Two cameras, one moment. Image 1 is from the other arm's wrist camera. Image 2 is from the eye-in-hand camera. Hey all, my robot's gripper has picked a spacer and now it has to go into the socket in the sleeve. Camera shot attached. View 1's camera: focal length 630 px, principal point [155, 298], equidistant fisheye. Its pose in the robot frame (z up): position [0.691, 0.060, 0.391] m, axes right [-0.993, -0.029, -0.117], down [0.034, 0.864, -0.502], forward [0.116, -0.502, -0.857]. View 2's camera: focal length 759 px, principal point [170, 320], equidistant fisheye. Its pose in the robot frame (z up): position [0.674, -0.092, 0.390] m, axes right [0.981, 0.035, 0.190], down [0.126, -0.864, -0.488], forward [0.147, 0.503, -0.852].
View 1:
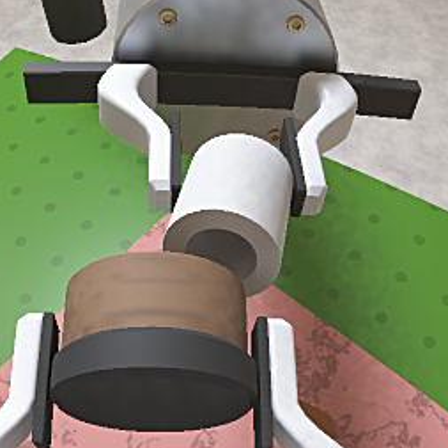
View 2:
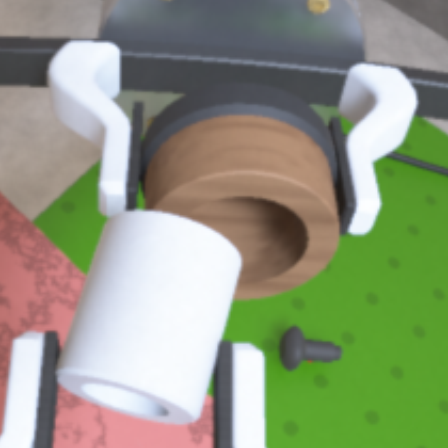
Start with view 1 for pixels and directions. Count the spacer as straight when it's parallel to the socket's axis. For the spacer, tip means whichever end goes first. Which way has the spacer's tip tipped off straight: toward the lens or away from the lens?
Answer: Toward the lens, by 17°.
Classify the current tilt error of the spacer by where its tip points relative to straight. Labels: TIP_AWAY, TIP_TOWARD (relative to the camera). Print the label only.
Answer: TIP_TOWARD
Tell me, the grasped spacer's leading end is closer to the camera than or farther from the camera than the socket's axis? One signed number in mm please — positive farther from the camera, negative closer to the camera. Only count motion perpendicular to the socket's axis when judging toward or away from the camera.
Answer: -4.7
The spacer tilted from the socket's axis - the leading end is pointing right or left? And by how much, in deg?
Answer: left, 13°
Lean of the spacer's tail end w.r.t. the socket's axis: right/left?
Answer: right
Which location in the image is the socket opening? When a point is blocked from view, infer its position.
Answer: [155, 295]
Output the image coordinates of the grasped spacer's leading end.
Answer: [220, 256]
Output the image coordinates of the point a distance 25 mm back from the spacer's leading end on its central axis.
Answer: [239, 186]
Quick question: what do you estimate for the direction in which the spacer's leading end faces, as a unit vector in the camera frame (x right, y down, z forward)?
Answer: [-0.25, 0.72, -0.65]
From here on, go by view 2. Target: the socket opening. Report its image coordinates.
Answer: [241, 242]
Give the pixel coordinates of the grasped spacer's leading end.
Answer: [172, 247]
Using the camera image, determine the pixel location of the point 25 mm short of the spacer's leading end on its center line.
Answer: [132, 378]
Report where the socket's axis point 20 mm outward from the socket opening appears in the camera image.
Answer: [245, 330]
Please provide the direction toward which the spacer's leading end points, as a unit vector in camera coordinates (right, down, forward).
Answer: [0.27, -0.91, 0.31]
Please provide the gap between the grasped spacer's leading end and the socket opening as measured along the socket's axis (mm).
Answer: 6.6 mm
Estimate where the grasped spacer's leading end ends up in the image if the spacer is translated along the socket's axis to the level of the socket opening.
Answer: [173, 219]
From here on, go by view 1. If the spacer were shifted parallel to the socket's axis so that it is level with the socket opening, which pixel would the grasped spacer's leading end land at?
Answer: [221, 285]
